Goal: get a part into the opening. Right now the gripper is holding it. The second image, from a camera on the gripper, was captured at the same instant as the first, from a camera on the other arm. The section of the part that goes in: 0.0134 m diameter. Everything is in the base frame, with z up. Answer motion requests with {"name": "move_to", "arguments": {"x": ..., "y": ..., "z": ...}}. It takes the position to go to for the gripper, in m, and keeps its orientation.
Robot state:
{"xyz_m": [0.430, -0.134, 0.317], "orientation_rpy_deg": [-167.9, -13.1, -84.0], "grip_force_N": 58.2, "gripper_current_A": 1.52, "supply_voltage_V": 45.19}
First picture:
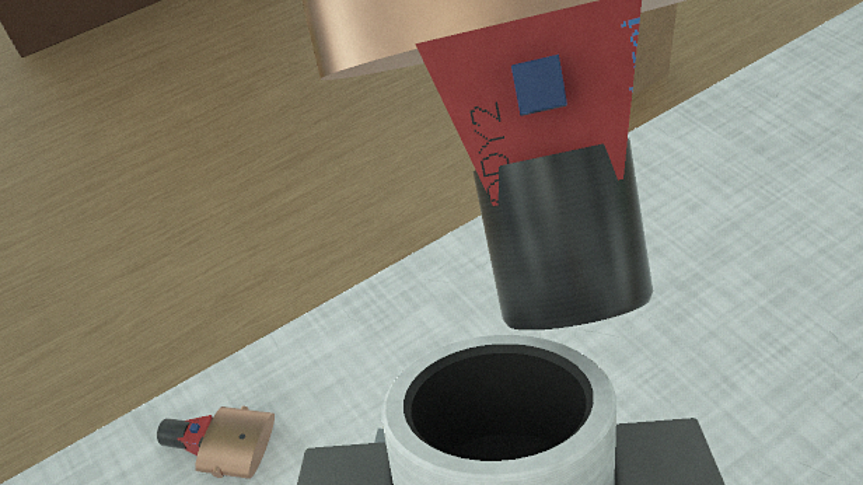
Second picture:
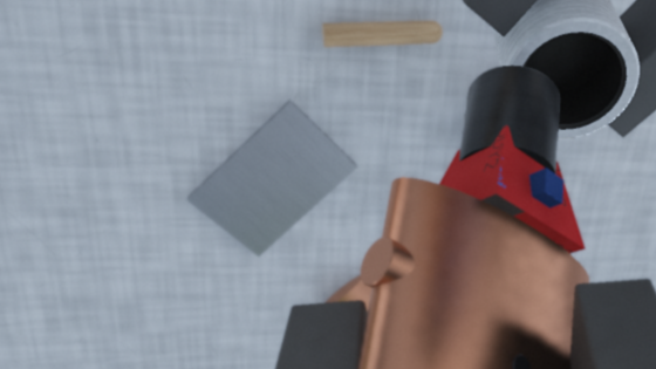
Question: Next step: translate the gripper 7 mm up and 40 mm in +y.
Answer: {"name": "move_to", "arguments": {"x": 0.430, "y": -0.094, "z": 0.324}}
